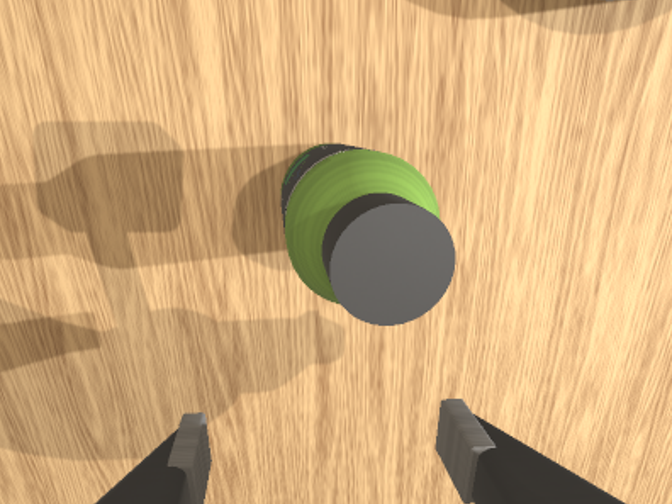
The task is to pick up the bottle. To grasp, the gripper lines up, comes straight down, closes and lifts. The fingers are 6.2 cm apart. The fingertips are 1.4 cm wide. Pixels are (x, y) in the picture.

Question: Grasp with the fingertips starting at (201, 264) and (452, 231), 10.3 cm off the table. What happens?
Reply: It's held firmly, and lifts cleanly.
